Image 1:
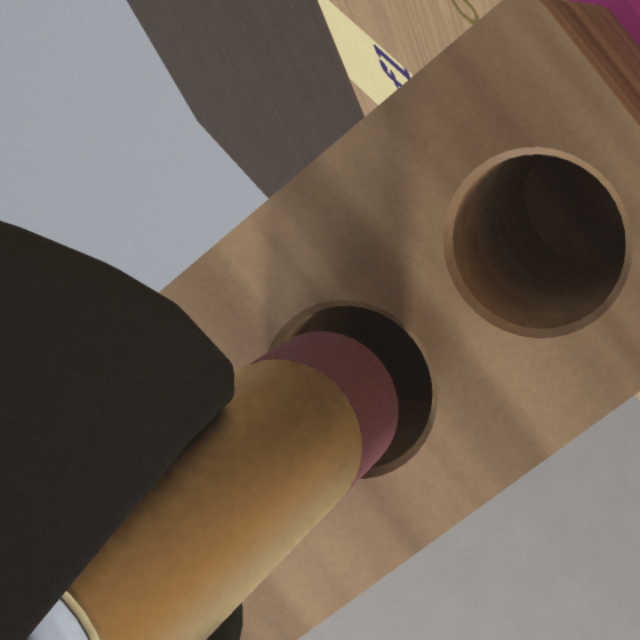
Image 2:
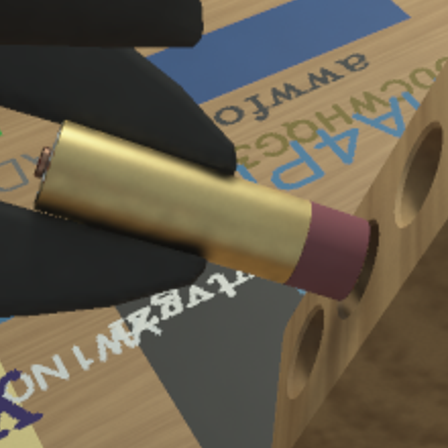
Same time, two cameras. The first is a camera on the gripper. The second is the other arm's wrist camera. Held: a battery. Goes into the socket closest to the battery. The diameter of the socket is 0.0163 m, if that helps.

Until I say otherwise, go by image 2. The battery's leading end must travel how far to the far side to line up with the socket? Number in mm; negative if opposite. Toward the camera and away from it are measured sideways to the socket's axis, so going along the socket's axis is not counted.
1.5

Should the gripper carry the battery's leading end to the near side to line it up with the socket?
no

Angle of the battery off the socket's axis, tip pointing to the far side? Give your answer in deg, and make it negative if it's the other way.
0
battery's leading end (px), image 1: [327, 403]
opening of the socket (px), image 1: [348, 390]
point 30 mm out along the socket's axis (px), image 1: [202, 510]
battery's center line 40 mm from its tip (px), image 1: [94, 592]
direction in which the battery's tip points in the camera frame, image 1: [0.19, -0.13, 0.97]
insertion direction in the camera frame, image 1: [0.19, -0.13, 0.97]
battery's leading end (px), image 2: [354, 260]
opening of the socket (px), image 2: [357, 268]
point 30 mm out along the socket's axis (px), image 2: [182, 214]
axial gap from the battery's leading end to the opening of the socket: 1.4 mm
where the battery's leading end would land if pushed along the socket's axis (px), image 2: [362, 263]
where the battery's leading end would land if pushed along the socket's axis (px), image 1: [333, 399]
